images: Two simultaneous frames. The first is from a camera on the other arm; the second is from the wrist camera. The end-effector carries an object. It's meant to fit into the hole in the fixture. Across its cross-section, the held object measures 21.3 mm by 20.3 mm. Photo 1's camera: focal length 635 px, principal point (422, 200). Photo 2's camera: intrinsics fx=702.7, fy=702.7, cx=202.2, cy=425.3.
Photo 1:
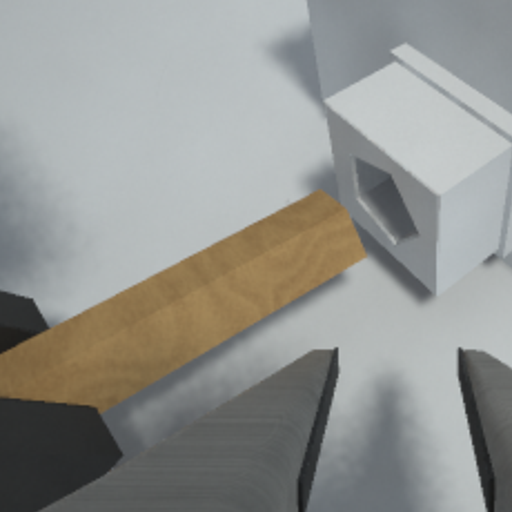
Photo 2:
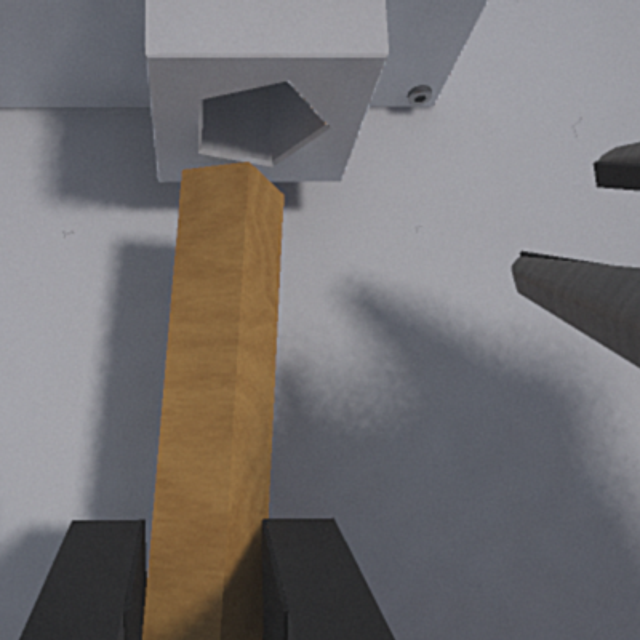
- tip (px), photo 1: (342, 227)
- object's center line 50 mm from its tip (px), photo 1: (149, 335)
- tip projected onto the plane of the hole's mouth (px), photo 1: (369, 209)
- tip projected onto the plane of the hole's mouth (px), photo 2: (227, 151)
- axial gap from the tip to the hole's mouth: 8.9 mm
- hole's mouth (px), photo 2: (257, 128)
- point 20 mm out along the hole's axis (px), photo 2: (260, 224)

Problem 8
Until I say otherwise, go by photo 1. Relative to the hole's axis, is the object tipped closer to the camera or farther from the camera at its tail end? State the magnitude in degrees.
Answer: farther, 2°

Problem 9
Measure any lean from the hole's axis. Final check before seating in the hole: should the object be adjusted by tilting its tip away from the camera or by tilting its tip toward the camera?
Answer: It should be adjusted by tilting its tip 2° away from the camera.
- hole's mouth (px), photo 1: (381, 202)
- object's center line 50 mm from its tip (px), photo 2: (211, 436)
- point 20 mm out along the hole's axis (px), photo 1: (314, 246)

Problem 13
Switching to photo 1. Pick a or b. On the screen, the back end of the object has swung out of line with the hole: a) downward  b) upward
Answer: b

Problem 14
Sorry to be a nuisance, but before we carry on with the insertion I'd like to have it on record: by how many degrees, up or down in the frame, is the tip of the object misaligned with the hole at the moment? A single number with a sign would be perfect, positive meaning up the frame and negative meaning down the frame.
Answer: -4°
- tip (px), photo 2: (228, 191)

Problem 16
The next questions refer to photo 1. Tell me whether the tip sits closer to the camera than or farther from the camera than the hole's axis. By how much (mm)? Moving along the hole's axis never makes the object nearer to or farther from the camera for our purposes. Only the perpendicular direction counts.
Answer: farther, 9.4 mm
